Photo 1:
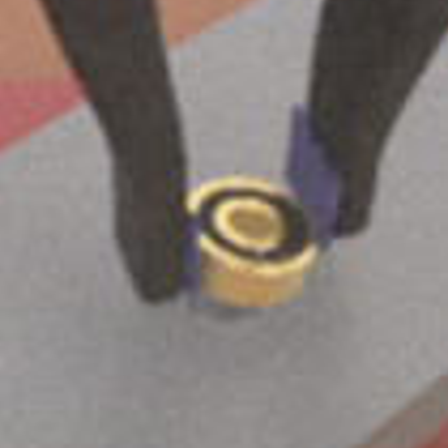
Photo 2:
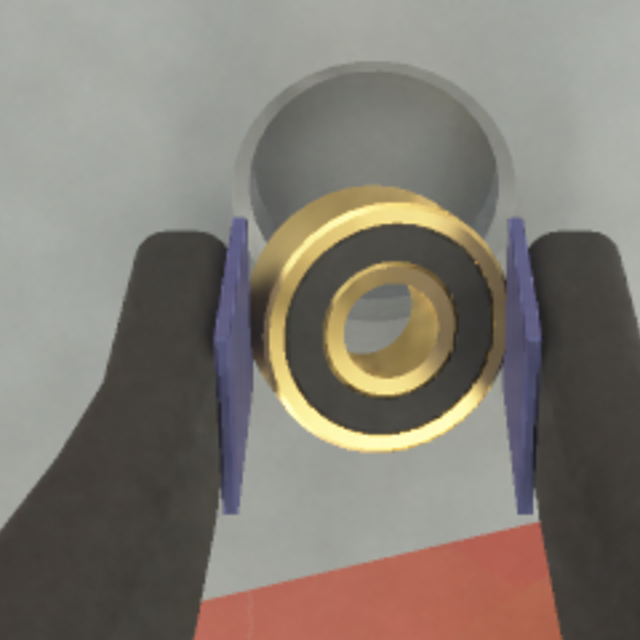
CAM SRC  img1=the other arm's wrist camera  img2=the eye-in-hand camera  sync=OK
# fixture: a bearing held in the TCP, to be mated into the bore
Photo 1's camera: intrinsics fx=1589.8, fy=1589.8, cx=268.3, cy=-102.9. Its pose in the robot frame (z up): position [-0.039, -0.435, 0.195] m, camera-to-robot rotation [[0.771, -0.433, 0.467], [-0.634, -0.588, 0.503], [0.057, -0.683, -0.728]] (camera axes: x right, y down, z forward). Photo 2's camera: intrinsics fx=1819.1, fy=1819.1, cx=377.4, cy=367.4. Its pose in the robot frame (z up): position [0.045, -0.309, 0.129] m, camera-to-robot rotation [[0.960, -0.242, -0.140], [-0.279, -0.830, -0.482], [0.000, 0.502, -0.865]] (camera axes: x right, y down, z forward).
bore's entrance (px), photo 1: x=227, y=252
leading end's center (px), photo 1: x=240, y=257
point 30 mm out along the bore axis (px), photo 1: x=237, y=113
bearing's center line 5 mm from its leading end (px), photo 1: x=249, y=226
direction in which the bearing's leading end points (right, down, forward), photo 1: [-0.23, 0.85, 0.47]
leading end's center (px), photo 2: x=366, y=308
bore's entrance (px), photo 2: x=374, y=196
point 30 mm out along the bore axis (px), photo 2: x=372, y=437
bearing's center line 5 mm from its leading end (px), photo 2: x=388, y=328
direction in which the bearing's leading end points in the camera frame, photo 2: [-0.28, -0.29, 0.91]
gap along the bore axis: 7 mm
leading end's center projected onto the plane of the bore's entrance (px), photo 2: x=367, y=261
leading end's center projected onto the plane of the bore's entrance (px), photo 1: x=238, y=286

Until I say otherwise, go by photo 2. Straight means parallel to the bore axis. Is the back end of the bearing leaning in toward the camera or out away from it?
toward

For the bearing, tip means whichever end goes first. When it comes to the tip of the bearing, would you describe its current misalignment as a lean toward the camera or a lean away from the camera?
Away

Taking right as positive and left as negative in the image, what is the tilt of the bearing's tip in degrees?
-16.3°

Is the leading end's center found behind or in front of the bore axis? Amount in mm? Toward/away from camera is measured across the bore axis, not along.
behind, 5 mm

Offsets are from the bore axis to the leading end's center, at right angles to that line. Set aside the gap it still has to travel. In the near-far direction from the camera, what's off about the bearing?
It's too far from the camera.

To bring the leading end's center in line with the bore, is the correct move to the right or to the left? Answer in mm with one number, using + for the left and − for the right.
0
